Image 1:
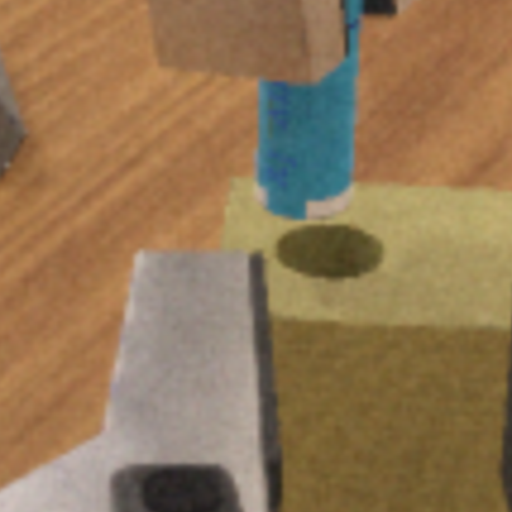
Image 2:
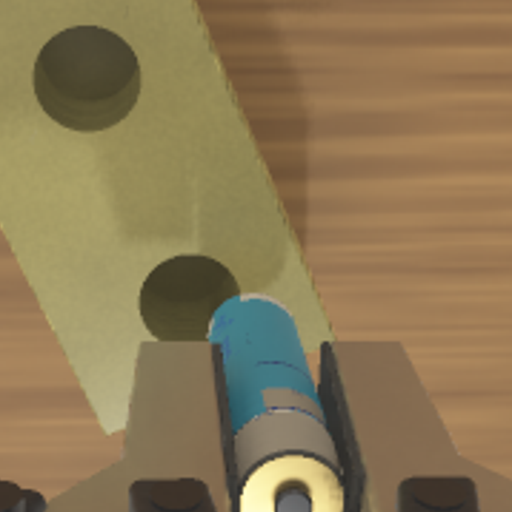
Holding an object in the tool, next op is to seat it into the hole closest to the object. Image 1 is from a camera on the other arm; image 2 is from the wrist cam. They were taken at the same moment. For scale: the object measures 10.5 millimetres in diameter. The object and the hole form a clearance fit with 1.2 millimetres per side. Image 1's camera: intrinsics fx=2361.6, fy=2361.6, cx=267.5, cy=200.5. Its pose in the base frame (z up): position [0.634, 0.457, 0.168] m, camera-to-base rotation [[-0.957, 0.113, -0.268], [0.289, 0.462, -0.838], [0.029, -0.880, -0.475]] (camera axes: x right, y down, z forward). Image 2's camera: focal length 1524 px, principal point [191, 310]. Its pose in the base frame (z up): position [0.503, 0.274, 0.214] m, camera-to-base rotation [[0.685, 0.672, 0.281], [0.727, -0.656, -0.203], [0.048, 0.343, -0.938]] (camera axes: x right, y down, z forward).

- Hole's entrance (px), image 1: [330, 250]
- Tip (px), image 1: [303, 199]
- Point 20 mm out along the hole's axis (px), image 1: [337, 92]
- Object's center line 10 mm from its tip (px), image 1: [306, 118]
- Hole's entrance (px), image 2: [190, 302]
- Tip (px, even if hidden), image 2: [251, 332]
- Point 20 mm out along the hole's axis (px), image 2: [198, 362]
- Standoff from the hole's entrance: 10 mm
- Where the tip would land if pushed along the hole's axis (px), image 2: [245, 305]
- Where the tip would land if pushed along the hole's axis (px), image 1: [300, 276]

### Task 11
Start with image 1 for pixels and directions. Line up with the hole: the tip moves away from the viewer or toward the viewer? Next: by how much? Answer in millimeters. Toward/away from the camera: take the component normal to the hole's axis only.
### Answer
6 mm away

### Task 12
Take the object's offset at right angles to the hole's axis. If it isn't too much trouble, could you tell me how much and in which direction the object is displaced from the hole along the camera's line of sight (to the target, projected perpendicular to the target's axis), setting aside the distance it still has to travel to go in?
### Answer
6 mm toward the camera

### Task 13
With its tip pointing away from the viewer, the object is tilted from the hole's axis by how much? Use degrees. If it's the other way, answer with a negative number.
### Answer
0.0
